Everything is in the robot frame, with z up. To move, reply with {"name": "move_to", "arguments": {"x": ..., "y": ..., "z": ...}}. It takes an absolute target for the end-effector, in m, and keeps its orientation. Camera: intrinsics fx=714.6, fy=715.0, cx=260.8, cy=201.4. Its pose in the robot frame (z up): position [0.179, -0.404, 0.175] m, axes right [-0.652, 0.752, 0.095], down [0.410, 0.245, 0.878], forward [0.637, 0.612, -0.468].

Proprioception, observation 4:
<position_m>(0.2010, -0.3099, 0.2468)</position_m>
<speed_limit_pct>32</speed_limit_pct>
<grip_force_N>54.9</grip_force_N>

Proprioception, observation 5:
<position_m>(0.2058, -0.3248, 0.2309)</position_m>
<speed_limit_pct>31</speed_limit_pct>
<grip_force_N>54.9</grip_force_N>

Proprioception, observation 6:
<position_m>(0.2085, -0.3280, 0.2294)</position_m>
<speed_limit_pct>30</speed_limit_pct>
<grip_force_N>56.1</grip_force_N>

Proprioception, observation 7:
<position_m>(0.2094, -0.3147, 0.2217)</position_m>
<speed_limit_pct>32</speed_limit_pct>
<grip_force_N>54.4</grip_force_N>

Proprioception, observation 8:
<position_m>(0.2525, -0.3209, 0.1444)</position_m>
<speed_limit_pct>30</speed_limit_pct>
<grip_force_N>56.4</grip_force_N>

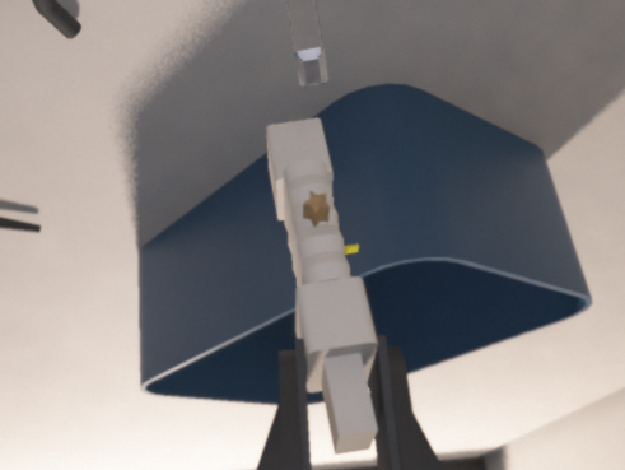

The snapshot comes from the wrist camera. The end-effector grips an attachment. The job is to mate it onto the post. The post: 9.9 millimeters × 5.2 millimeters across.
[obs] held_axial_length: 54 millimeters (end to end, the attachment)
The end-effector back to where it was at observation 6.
{"name": "move_to", "arguments": {"x": 0.2085, "y": -0.3280, "z": 0.2294}}
